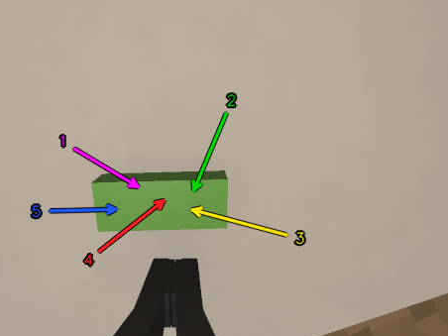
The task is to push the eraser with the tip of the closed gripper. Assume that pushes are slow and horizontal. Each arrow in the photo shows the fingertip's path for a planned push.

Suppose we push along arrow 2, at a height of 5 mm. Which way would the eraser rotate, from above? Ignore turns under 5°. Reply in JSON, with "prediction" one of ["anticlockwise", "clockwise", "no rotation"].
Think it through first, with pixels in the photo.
The push goes from (226, 113) to (193, 190).
In the photo, it goes mostly down.
The center of mass is at (163, 200).
The push's line passes right of the center of mass.
Pushing down, right of the center of mass, turns it clockwise.
Answer: {"prediction": "clockwise"}
